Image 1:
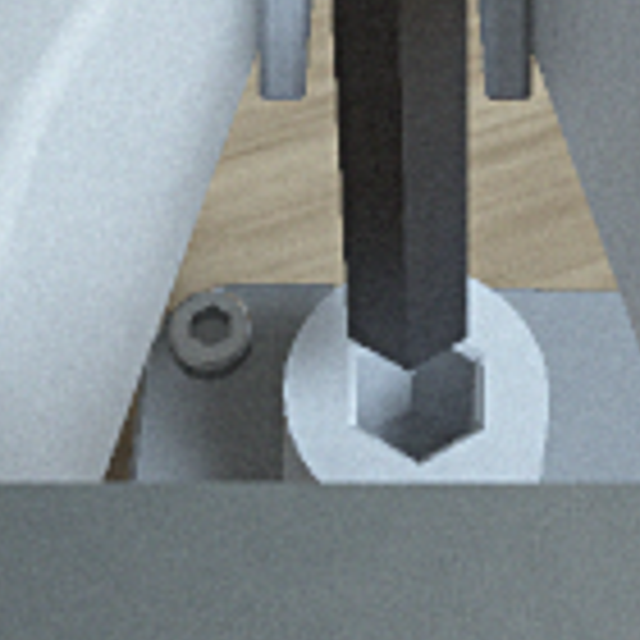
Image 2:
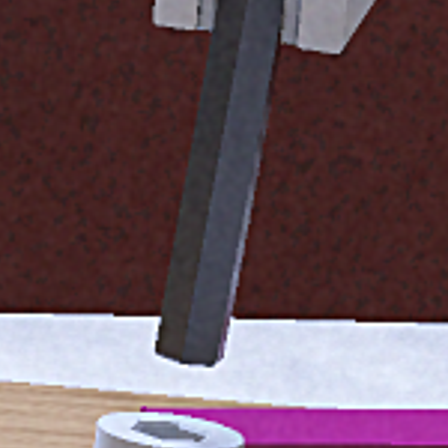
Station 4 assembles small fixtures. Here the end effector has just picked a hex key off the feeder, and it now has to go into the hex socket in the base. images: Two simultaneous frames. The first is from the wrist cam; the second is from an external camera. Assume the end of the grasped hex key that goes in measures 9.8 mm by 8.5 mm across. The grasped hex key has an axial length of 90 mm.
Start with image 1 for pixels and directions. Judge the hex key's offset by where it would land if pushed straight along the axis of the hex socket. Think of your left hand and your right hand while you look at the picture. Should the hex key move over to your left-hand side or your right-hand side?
It should move over to the right-hand side.
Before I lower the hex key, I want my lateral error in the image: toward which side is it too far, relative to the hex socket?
The left.
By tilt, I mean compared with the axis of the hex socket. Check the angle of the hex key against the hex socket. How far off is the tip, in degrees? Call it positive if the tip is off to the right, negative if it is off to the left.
+3°
